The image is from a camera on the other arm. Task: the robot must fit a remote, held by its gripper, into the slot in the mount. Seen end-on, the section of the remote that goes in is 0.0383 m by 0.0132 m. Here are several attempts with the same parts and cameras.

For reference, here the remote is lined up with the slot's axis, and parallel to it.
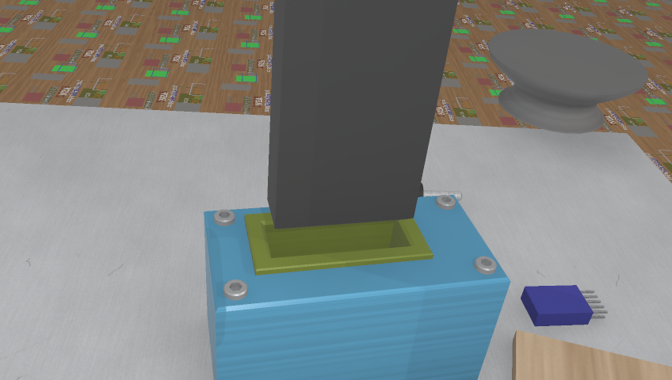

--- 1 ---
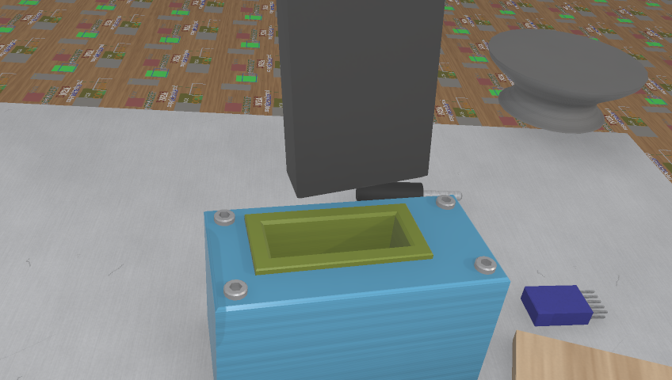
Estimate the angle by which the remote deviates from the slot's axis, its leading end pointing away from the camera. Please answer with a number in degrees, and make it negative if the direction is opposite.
+2
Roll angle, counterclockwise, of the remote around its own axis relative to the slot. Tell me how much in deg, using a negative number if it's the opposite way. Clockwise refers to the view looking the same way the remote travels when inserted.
+3
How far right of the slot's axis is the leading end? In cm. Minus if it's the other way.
+0.35
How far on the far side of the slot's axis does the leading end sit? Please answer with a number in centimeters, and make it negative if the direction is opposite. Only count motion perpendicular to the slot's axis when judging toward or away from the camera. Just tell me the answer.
+1.25
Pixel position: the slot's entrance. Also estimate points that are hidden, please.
(337, 233)

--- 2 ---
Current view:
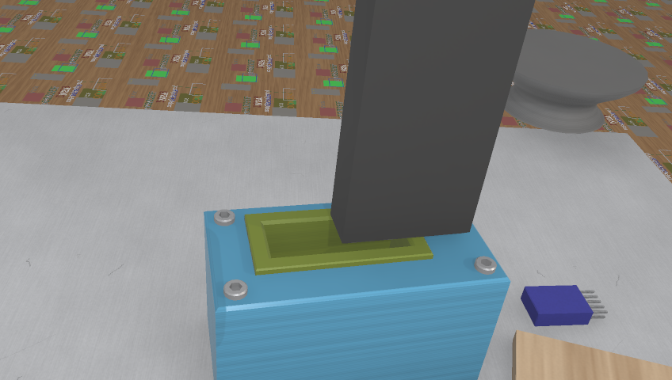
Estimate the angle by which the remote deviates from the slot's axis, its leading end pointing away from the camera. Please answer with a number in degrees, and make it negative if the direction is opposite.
0
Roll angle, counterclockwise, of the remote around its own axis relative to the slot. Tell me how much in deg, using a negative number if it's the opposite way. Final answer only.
+1
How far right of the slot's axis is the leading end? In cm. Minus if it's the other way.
+1.72
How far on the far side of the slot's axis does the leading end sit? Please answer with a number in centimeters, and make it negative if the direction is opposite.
+0.71
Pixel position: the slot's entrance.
(337, 233)

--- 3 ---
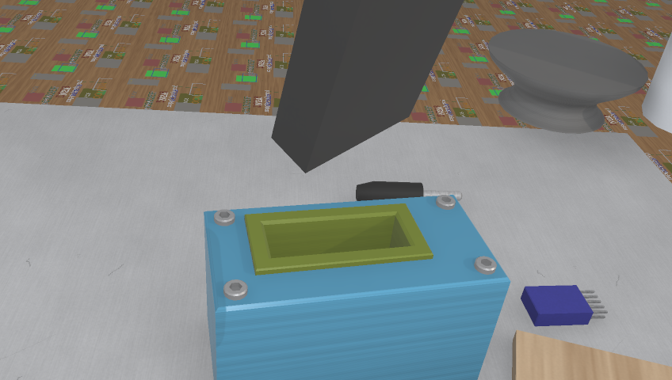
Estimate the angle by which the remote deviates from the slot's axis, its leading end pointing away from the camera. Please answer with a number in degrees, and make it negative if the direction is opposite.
+16
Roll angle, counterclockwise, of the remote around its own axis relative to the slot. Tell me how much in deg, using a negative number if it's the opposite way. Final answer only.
+32
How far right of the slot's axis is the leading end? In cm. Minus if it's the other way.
-0.18
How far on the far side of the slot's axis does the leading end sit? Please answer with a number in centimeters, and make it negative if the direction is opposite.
+0.55
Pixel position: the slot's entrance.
(337, 233)

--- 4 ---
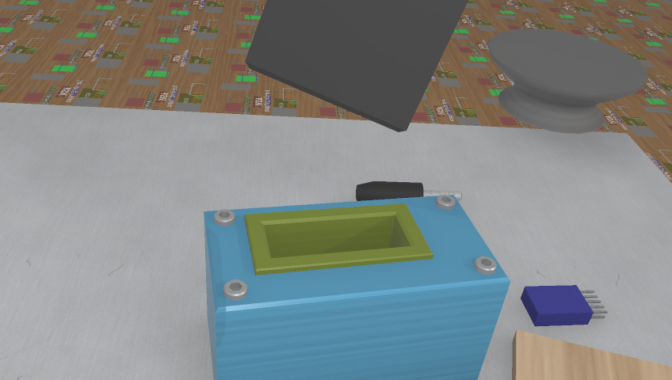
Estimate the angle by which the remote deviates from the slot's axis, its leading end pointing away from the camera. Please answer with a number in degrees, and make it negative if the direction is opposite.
-13
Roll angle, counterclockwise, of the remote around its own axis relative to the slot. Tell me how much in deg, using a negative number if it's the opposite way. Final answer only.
-21
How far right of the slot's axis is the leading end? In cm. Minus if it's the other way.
-0.63
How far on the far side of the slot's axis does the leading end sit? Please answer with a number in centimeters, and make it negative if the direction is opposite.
-0.85
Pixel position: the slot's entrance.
(337, 233)

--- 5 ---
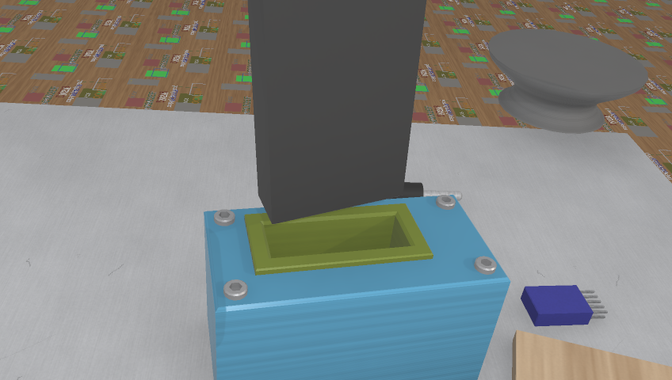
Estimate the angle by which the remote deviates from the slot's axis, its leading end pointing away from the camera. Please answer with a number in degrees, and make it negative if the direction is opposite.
+3
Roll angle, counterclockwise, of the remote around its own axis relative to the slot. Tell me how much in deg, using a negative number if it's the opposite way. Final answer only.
+8
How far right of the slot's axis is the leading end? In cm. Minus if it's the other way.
-0.29
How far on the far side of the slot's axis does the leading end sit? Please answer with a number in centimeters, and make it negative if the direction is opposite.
+0.50
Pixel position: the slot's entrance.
(337, 233)

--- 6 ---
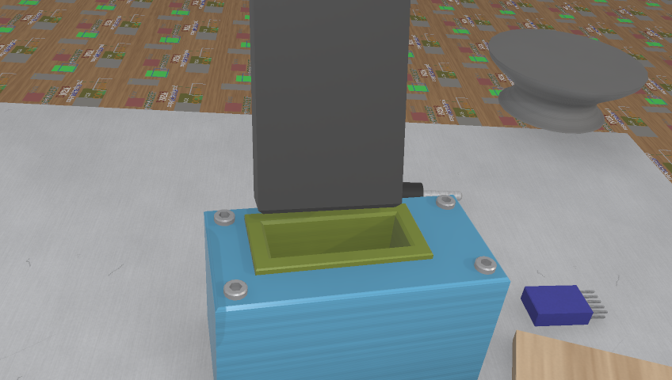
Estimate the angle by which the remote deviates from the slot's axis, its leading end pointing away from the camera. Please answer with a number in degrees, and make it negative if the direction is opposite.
-19
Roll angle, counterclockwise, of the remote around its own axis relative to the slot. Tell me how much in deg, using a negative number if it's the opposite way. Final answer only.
-3
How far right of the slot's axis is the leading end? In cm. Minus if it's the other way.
-0.37
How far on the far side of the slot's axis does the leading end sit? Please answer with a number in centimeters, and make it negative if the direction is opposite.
-0.09
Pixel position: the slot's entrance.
(337, 233)

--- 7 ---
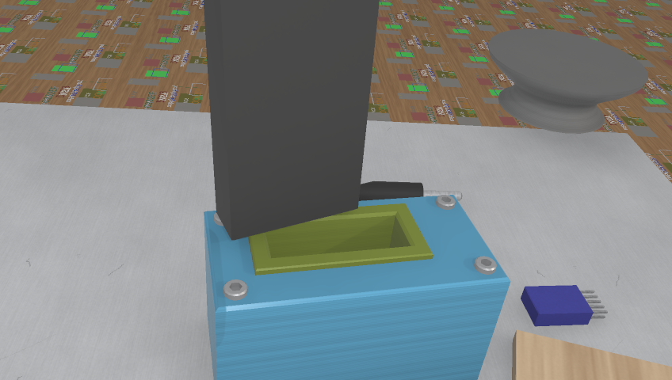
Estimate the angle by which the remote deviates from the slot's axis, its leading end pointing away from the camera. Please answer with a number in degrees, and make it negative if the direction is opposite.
+1
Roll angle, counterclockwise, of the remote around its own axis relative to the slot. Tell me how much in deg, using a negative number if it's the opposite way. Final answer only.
+13
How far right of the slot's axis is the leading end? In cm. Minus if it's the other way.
-1.44
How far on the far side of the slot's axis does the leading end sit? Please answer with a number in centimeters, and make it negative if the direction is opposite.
+0.54
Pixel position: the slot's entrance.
(337, 233)
